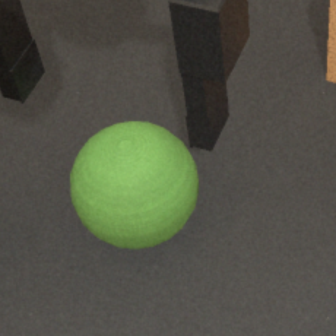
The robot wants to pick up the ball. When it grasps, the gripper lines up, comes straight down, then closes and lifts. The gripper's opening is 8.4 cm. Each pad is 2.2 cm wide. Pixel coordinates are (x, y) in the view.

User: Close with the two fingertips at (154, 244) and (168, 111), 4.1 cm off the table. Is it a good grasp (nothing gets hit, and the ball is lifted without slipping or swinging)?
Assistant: Yes.
